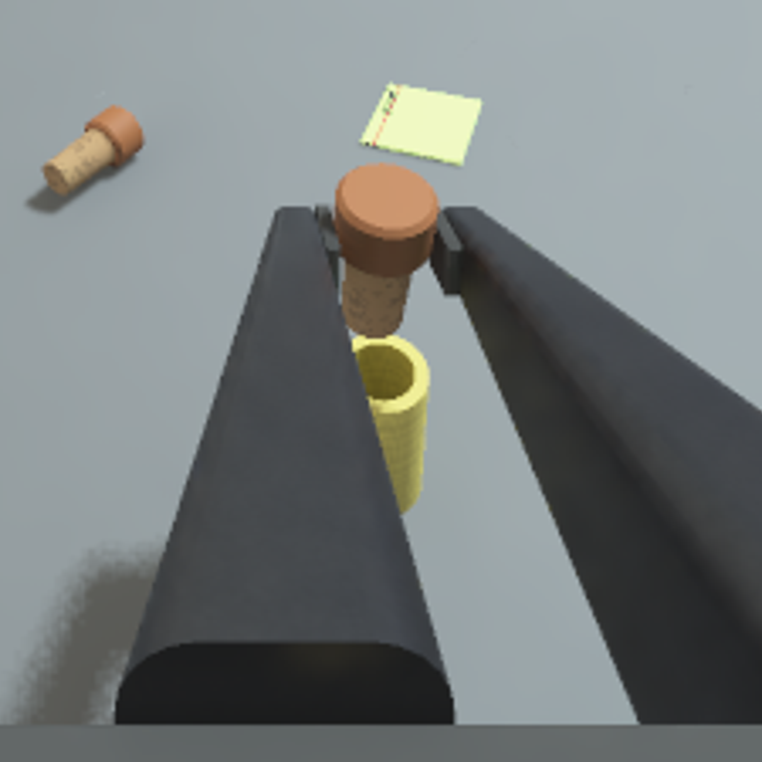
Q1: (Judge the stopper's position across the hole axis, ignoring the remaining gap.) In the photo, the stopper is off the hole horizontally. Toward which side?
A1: The left side
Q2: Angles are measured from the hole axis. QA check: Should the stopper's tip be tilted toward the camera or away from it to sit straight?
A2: The tip should be tilted 4° toward the camera.
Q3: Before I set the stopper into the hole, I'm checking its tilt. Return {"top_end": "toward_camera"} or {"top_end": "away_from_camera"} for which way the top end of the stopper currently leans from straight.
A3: {"top_end": "toward_camera"}
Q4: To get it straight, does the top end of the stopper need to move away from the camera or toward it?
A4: Away
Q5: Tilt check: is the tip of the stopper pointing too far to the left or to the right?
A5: left
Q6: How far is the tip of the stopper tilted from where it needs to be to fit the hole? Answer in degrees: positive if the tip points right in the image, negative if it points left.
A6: -4°
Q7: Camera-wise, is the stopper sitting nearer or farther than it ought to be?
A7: nearer
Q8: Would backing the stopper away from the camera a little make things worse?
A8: No
